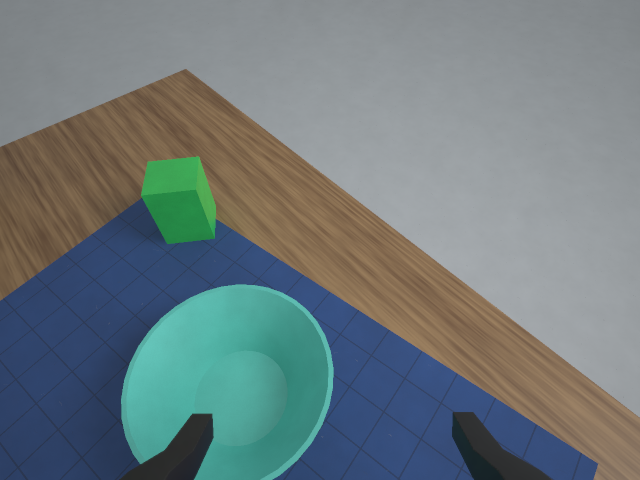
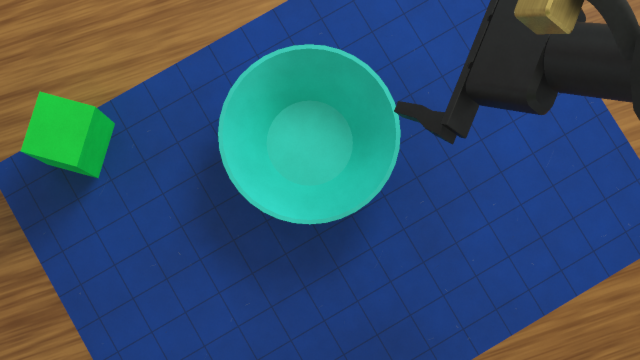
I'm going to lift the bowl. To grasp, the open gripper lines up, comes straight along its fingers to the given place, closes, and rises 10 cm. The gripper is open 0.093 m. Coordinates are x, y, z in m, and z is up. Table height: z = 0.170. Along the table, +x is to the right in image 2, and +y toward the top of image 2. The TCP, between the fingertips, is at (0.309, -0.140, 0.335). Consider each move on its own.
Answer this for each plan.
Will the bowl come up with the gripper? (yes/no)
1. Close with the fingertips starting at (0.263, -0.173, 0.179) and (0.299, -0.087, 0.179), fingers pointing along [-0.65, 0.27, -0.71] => no
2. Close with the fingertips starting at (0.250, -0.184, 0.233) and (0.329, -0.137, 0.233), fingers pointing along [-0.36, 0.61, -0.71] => no
